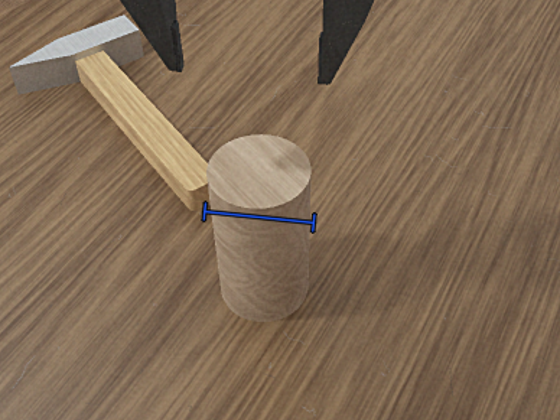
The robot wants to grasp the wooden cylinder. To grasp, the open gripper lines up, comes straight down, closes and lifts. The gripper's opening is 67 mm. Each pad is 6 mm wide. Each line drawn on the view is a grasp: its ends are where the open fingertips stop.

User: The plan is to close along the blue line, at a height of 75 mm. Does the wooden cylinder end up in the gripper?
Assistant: Yes
